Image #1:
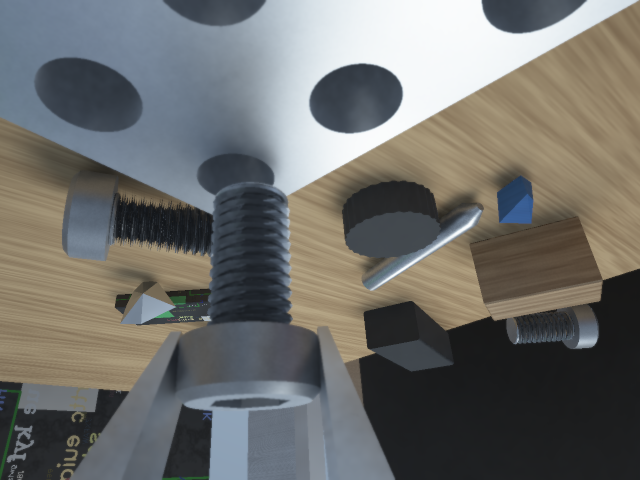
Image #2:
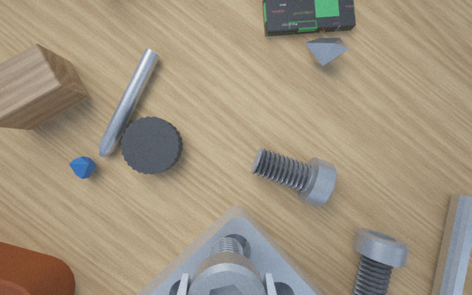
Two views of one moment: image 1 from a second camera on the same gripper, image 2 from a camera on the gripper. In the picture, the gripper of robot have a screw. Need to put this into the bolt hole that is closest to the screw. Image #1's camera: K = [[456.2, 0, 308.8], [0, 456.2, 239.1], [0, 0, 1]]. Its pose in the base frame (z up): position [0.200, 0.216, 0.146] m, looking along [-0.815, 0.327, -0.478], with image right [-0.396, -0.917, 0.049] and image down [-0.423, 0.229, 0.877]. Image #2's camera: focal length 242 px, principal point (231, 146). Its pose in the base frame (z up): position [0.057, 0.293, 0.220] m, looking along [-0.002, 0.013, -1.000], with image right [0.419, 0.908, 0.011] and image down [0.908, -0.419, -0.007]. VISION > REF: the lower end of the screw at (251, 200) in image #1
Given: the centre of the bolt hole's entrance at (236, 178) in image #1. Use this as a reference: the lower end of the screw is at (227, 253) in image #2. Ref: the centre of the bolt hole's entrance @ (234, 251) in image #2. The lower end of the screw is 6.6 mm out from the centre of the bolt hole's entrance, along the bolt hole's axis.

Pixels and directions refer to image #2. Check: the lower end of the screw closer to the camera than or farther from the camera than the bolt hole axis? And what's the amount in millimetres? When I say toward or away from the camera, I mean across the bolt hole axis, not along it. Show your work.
Image #2: tip at (227, 253), bolt hole at (234, 251)
Image #1: tip at (251, 200), bolt hole at (236, 178)
Let g be the gap along the axis, d the offset away from image #2's camera, and s the offset to the right in image #2
s ≈ -4.1 mm
In image #2 it looks 1.3 mm out along the axis: 0.39 g + 0.92 d + 0.03 s = 1.3
In image #1 it looks 5.6 mm out along the axis: 0.81 g - 0.58 d + 0.09 s = 5.6
Solving: g = 6.5 mm, d = -1.2 mm
Final answer: Closer, 1.2 mm

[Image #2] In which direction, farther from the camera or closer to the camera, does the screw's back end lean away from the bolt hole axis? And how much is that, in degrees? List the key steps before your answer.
If it were straight, the screw would be seen about 23° from end-on
It's seen about 21° from end-on
Its back end leans 23 - 21 = 2° closer to the camera, so its tip points farther from the camera
Final answer: Closer, 2°

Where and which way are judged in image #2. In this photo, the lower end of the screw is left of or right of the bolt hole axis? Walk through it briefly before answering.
Tip at (227, 253), bolt hole at (234, 251)
Gap along the axis ≈ 6.6 mm
Pushed straight in, it lands at (227, 249)
Its miss has a component of 6.8 px left
Scale that way ≈ 1.64 px/mm
Offset = 6.8 / 1.64 = 4.1 mm
Final answer: Left

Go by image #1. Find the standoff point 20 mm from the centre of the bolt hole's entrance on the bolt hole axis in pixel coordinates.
(233, 244)

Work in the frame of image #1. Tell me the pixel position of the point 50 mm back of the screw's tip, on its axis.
(249, 400)

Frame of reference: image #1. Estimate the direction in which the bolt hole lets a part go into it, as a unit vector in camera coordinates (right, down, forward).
[-0.05, -0.88, 0.48]

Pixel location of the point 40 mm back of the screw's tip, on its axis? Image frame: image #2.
(227, 291)

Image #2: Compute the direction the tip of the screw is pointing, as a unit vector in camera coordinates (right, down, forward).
[-0.01, 0.04, 1.00]

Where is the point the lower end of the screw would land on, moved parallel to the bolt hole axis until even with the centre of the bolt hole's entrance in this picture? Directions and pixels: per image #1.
(252, 180)
